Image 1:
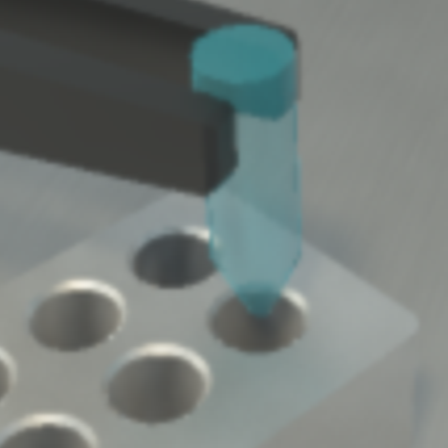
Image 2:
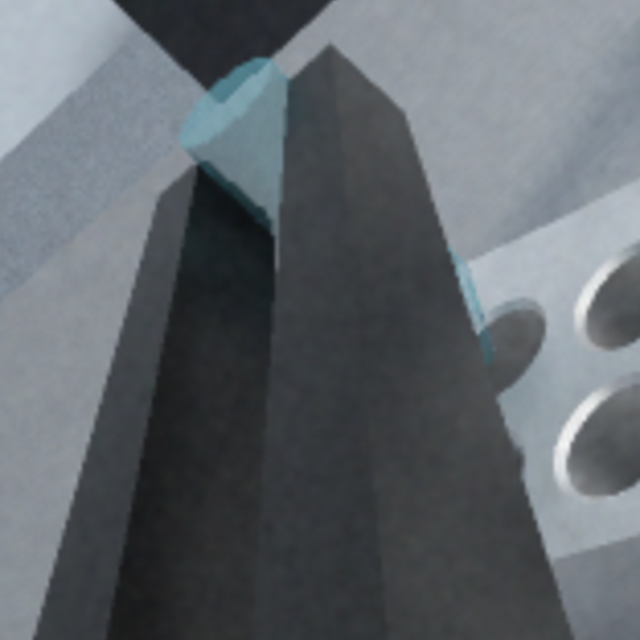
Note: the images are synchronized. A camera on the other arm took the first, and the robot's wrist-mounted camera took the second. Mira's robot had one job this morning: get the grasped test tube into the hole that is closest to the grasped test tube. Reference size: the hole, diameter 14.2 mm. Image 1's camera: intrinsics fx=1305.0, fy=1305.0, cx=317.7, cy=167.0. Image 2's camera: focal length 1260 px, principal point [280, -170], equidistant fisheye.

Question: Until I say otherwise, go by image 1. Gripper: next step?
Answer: Swing the grasped test tube's tail end 2° away from the camera, pivoting on its tip. Shift the grasped test tube 1.7 mm toward the camera. Then slide it straight in.
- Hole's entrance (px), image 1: [258, 316]
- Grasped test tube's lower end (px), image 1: [260, 308]
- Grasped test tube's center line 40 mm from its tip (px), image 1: [246, 100]
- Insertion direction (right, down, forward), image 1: [0.00, 0.80, 0.60]
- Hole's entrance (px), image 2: [494, 350]
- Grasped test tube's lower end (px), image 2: [483, 359]
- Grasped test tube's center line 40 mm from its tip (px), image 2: [271, 149]
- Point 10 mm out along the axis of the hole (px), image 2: [443, 305]
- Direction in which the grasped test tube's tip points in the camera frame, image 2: [0.65, 0.74, 0.19]
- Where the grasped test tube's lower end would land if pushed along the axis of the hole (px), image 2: [484, 360]
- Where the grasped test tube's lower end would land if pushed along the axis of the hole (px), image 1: [260, 309]
